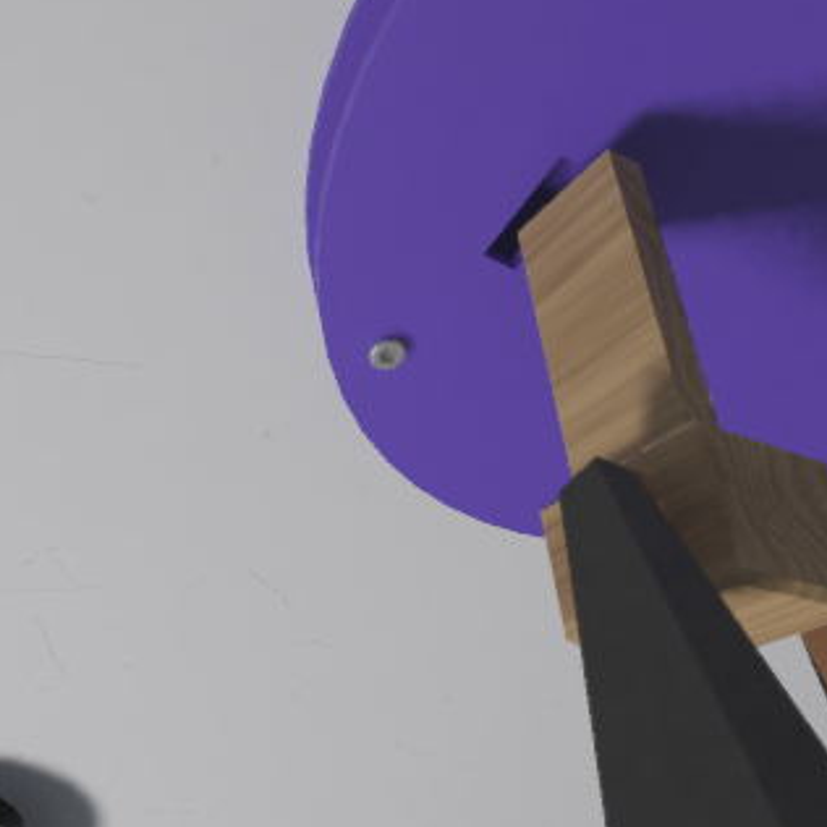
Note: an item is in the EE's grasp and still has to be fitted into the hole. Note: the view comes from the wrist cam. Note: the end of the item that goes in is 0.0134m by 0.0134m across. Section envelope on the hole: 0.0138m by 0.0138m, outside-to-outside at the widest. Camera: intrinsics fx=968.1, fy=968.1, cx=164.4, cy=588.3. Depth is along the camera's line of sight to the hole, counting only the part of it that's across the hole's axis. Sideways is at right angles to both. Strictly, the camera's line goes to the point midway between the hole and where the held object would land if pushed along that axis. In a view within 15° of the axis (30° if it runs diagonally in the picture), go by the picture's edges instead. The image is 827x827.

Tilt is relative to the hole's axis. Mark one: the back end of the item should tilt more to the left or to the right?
right
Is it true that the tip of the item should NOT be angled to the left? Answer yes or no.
no
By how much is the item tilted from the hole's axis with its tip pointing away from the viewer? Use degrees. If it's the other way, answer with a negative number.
-13
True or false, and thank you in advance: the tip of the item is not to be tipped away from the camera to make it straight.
False
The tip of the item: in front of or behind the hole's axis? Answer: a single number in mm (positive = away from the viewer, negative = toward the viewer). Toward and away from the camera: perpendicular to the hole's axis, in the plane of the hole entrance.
-2
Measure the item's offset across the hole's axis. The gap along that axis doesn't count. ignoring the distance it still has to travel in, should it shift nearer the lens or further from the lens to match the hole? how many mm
further from the lens, 2 mm
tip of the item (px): [602, 211]
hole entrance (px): [564, 229]
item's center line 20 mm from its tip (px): [641, 351]
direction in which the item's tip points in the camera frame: [-0.03, -0.92, 0.40]
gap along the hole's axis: 3 mm
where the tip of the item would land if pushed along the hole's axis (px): [594, 197]
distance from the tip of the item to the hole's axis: 5 mm
